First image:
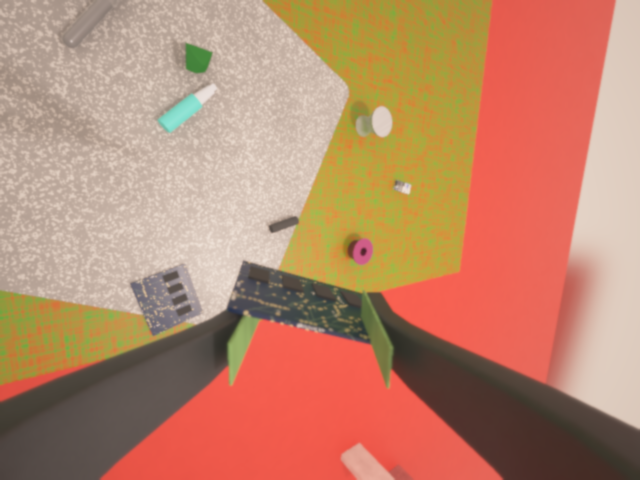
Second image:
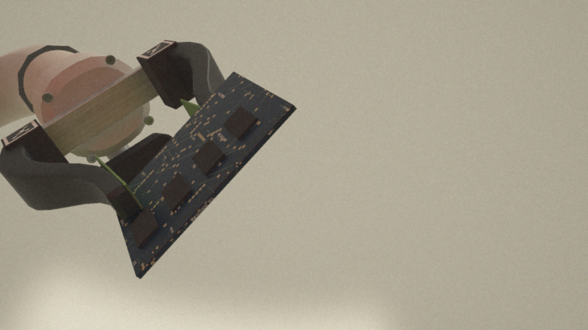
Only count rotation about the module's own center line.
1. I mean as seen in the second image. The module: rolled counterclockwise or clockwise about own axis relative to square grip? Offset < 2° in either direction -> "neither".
counterclockwise
